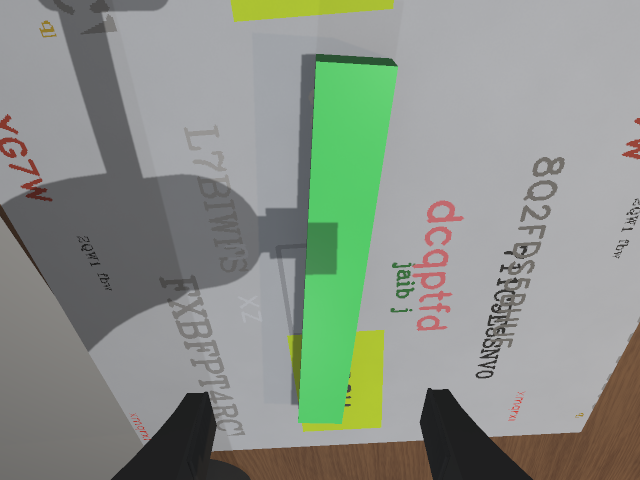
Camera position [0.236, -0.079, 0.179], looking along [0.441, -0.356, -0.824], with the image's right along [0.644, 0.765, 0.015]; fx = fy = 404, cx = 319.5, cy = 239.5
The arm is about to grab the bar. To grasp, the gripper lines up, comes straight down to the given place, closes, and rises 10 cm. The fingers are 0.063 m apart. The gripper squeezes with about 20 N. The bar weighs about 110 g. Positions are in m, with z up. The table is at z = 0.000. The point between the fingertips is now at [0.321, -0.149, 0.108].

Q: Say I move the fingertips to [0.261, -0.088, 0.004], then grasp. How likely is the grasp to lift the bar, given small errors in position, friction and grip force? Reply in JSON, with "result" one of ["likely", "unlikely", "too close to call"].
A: {"result": "too close to call"}
